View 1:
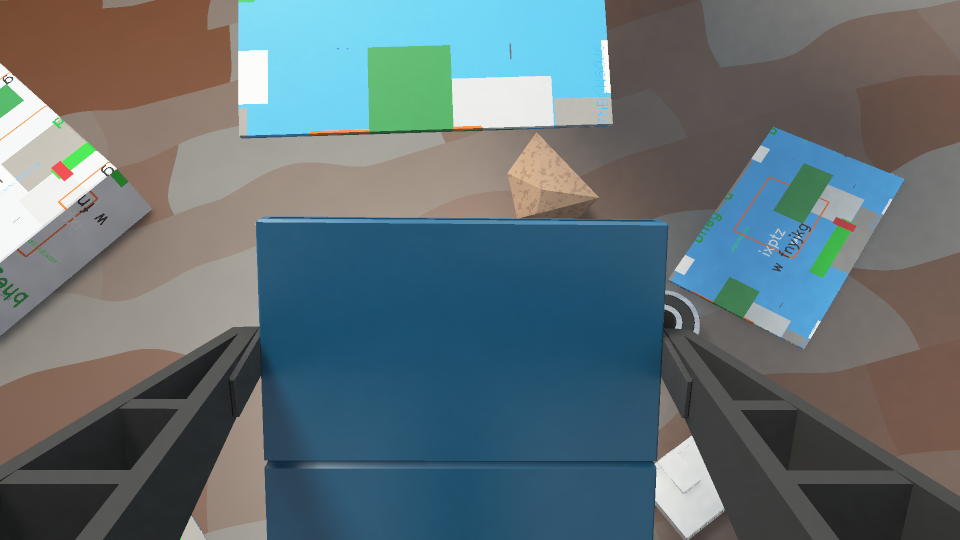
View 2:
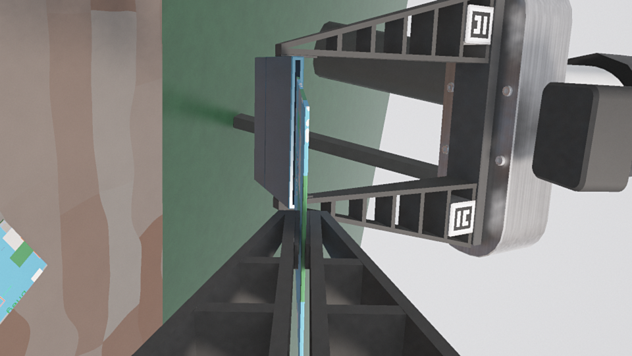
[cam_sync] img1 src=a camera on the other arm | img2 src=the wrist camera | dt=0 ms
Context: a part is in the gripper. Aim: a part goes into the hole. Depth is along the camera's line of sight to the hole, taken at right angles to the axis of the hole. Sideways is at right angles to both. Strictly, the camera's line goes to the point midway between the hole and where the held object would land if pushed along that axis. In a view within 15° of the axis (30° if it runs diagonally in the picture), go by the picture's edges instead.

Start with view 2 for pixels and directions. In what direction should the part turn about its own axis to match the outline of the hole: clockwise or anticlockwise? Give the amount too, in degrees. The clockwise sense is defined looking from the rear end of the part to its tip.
0.7° clockwise

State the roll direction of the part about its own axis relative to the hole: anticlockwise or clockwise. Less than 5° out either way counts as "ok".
ok

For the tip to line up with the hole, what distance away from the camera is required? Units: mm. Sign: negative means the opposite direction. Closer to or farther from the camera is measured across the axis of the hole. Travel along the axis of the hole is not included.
1

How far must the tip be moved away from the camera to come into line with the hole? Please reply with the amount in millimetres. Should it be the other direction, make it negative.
1

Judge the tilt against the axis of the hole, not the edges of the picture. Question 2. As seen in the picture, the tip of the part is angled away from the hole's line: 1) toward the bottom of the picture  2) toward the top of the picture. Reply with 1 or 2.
2

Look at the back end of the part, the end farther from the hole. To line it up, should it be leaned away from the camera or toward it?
Away

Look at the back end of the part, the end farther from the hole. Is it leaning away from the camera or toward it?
Toward it

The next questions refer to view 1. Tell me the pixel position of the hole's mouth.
[463, 219]

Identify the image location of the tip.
[427, 131]

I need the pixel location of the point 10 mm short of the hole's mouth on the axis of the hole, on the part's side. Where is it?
[463, 148]

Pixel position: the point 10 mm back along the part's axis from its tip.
[425, 66]

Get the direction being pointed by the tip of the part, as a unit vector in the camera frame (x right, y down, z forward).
[0.04, 0.99, -0.14]

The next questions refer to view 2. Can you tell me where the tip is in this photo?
[296, 153]

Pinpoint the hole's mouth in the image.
[296, 134]

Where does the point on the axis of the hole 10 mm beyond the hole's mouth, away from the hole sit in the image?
[304, 138]

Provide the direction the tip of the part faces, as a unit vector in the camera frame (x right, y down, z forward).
[-0.06, -0.25, 0.97]

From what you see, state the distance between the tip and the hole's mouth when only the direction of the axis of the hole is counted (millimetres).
12

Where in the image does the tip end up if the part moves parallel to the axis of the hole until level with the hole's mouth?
[286, 148]

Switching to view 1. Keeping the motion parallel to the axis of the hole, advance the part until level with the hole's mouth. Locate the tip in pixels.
[427, 216]
